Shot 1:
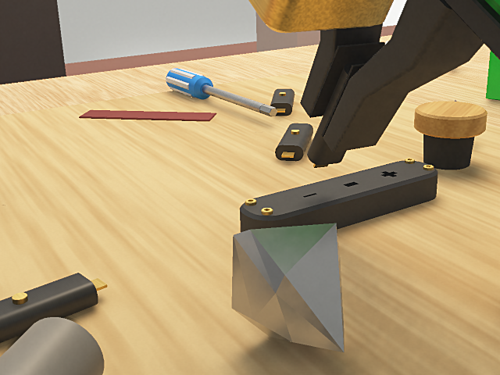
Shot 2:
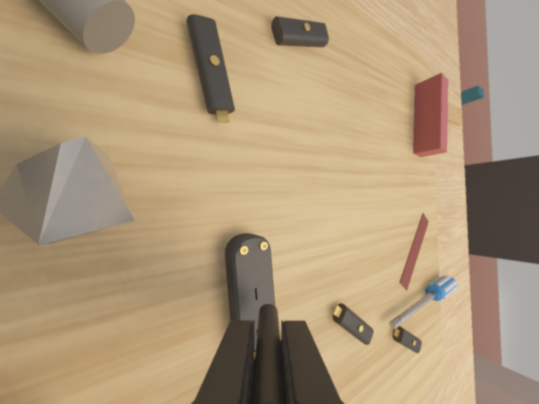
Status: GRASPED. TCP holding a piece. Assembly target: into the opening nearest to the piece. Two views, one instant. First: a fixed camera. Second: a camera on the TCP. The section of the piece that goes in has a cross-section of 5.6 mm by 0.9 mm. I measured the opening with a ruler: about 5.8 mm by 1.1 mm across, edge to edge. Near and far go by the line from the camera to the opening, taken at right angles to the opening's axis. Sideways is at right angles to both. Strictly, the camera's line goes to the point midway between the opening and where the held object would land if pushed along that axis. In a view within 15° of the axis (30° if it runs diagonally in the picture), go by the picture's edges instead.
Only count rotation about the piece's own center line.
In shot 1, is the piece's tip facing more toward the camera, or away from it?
away
